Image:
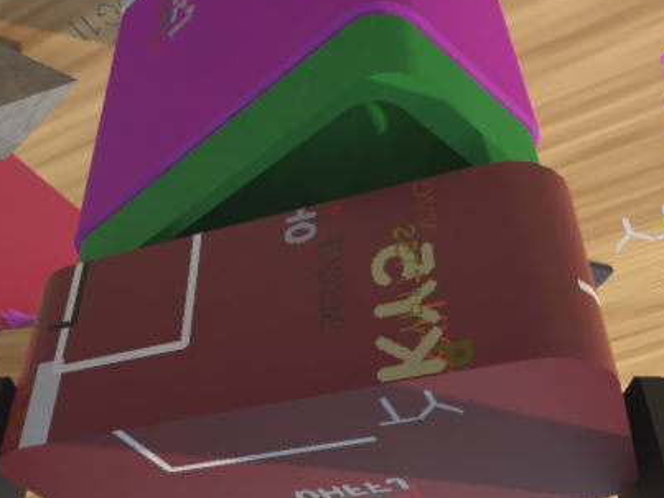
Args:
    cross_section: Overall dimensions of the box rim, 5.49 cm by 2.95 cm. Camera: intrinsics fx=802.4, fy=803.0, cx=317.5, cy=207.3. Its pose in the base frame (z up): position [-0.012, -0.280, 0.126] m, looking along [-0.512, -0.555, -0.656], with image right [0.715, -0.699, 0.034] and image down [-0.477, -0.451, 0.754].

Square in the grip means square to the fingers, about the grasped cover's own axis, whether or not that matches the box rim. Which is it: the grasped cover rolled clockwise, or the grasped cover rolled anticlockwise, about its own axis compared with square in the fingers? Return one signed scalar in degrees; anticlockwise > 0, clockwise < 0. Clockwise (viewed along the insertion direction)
+21
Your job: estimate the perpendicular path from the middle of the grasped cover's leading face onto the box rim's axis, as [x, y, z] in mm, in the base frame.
[0.2, 4.6, 0.0]
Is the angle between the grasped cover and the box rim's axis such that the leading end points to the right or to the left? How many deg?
Right, 2°
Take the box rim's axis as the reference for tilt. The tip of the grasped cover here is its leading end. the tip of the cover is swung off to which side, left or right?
right
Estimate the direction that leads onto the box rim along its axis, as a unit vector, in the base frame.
[0.00, 0.00, -1.00]
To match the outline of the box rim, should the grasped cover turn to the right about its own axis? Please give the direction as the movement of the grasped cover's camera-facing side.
No
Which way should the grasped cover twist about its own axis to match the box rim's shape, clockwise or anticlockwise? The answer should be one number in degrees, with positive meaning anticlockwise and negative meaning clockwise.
+23
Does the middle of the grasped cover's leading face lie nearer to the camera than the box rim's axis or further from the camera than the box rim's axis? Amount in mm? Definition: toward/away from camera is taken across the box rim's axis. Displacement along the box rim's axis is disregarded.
Further, 3.5 mm
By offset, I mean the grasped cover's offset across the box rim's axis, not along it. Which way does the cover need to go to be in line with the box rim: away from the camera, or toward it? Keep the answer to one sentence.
It needs to go toward the camera.
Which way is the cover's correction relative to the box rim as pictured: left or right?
Left
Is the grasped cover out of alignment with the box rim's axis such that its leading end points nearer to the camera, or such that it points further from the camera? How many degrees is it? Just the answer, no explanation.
Nearer, 2°
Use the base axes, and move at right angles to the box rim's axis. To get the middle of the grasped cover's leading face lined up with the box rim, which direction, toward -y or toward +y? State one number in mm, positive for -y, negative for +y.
-4.6
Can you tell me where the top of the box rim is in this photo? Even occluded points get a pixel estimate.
[294, 261]
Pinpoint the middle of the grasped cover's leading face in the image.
[321, 301]
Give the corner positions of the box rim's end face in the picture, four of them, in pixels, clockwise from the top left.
[54, 310], [391, 56], [566, 205], [234, 387]
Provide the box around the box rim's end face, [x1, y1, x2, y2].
[54, 56, 566, 387]
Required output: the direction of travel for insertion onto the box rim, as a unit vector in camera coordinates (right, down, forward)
[-0.03, -0.75, 0.66]
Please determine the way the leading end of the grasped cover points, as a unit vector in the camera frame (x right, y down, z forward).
[0.00, -0.77, 0.63]
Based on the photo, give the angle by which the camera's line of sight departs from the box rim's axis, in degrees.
53°
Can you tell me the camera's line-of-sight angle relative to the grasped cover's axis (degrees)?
57°
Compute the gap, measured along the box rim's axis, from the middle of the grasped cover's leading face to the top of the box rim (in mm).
3.5 mm
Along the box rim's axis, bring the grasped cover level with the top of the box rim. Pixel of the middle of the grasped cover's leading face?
[320, 277]
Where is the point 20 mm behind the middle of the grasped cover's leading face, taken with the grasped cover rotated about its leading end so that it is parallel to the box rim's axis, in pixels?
[328, 466]
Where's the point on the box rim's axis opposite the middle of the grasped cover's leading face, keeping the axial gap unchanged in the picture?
[294, 285]
